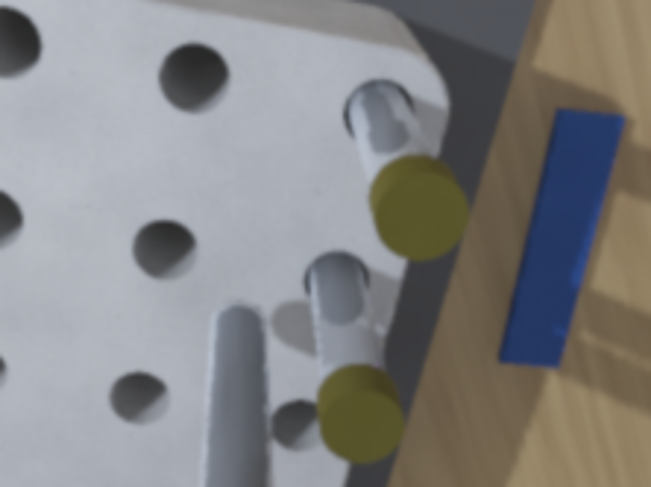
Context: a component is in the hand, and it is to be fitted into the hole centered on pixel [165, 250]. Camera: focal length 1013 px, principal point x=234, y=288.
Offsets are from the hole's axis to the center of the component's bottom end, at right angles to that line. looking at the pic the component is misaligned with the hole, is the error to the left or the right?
to the right

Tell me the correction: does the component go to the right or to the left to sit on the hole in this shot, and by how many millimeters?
To the left, 15.6 millimeters

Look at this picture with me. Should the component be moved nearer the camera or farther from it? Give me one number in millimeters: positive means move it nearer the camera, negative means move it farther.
+8.5 mm
